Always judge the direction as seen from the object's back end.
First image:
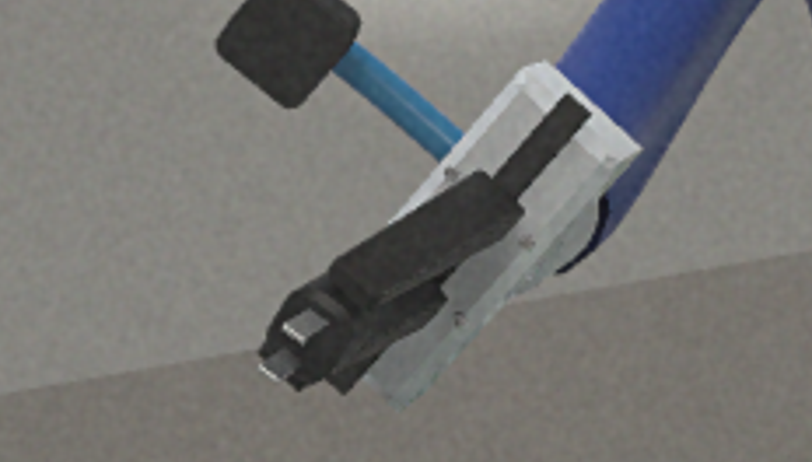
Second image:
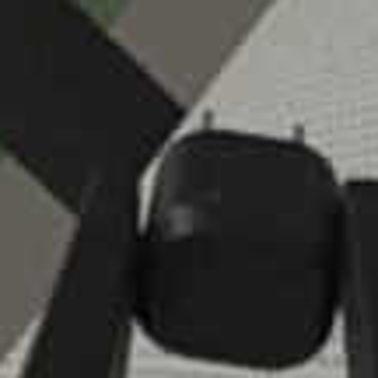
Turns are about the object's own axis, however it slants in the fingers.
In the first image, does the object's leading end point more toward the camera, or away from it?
toward

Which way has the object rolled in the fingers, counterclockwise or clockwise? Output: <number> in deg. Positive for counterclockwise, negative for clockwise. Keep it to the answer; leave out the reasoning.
-8

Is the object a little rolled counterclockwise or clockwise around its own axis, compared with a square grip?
clockwise
